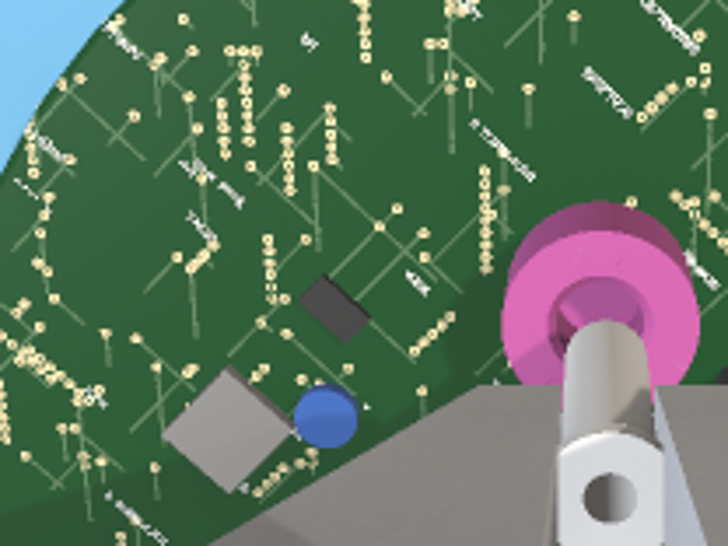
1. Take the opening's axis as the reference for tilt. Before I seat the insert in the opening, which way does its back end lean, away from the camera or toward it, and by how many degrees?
Toward the camera, by 2 degrees.
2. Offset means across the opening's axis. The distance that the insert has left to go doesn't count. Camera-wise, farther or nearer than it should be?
Farther
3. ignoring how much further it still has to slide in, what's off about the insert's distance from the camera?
it's too far
